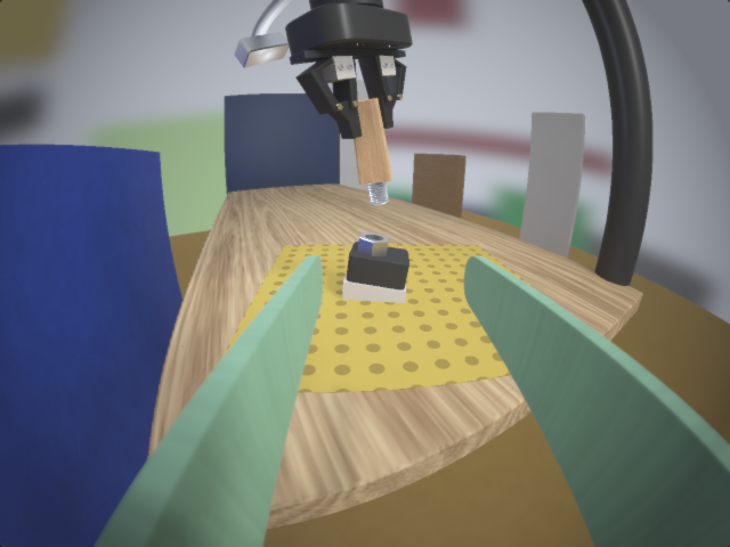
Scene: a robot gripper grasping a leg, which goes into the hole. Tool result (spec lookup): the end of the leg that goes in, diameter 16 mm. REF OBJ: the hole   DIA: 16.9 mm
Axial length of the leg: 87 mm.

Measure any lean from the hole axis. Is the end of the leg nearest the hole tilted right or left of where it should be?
right

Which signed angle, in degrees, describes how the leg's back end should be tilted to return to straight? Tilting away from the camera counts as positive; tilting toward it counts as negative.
+14.5°
